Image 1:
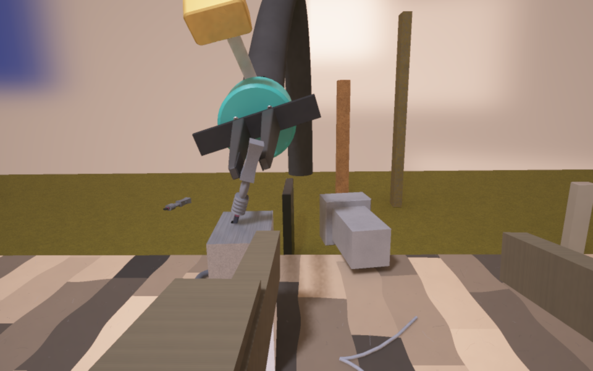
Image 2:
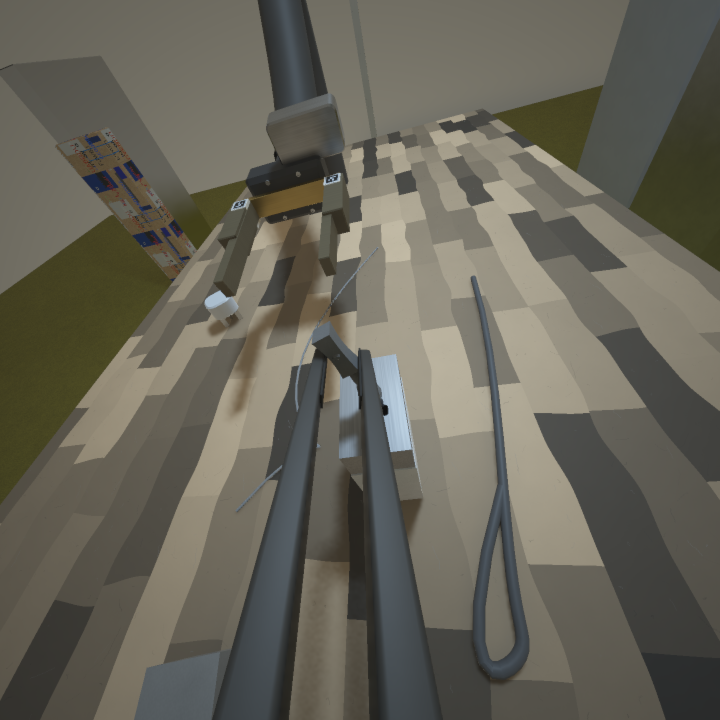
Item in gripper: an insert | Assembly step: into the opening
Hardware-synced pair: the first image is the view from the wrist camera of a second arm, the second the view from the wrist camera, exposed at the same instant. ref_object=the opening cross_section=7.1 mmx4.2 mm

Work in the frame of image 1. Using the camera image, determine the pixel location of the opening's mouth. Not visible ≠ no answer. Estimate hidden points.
x=233, y=221
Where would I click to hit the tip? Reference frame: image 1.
x=235, y=221
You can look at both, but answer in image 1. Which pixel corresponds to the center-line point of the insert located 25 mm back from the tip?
x=243, y=189
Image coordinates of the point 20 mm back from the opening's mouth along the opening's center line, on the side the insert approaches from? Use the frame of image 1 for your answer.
x=232, y=194
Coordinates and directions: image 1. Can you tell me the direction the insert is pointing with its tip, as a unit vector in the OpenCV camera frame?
[-0.29, 0.89, 0.35]
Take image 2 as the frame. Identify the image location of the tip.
x=381, y=403
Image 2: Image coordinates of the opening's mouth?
x=384, y=410
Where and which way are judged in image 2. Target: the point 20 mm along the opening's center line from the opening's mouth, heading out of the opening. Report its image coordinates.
x=378, y=391
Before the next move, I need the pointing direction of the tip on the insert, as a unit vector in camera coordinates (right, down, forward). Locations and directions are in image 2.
[0.50, 0.66, 0.56]
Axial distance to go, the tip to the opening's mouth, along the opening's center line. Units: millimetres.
1.5 mm
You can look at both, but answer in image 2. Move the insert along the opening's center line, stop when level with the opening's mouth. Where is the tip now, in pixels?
x=381, y=405
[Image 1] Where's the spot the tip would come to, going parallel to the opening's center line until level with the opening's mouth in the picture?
x=235, y=223
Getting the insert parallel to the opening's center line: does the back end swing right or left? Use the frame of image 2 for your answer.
right
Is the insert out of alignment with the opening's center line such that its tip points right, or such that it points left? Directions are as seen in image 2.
right
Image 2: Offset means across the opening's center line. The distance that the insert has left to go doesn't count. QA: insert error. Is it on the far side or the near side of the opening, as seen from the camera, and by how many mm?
Far side, 3.8 mm
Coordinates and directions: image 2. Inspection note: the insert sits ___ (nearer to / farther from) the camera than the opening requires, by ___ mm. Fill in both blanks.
Farther from, 3.8 mm
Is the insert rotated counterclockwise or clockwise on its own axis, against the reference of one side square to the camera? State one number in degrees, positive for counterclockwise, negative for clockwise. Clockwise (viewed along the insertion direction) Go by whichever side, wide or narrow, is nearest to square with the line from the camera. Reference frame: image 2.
-24
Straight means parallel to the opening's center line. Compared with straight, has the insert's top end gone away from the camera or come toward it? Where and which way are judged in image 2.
Away
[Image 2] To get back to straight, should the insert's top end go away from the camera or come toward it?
Toward
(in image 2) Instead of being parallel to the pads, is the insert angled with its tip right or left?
right
